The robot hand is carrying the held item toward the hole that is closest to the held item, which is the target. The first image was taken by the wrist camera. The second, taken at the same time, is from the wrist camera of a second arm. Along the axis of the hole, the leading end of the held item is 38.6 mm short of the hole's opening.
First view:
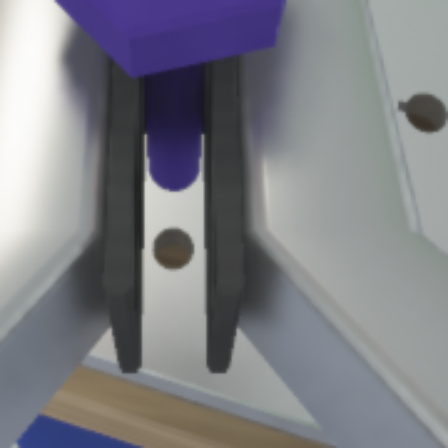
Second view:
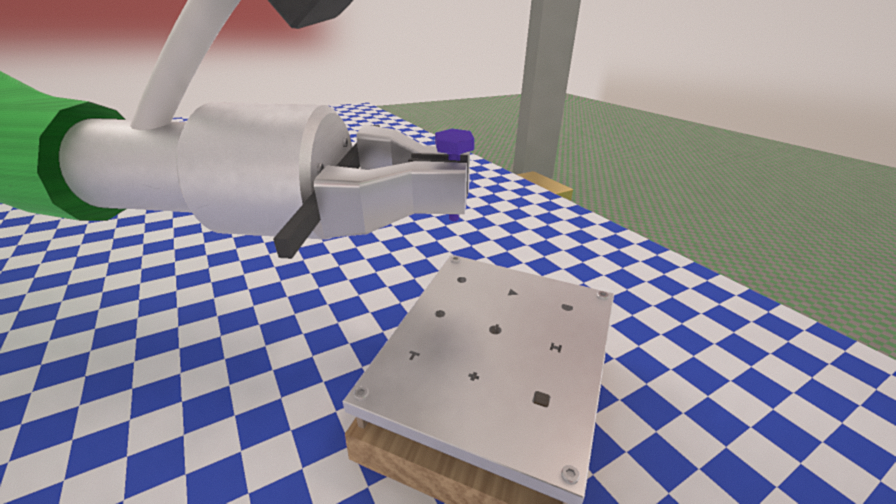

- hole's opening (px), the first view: (173, 248)
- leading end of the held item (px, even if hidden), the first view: (174, 168)
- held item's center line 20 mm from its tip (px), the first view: (174, 76)
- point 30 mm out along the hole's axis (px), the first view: (173, 159)
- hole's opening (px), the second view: (461, 279)
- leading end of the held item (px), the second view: (454, 219)
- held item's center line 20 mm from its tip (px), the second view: (454, 183)
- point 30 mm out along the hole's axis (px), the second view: (462, 234)
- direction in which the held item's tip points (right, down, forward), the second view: [0.00, 0.83, 0.56]
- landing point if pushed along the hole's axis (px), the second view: (453, 279)
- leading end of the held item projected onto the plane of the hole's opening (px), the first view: (173, 282)
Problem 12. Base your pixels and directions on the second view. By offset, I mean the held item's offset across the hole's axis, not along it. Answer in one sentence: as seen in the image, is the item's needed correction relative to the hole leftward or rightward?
Its needed correction is rightward.
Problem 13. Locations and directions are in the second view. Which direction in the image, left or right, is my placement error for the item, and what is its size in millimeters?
Left, 4.4 mm
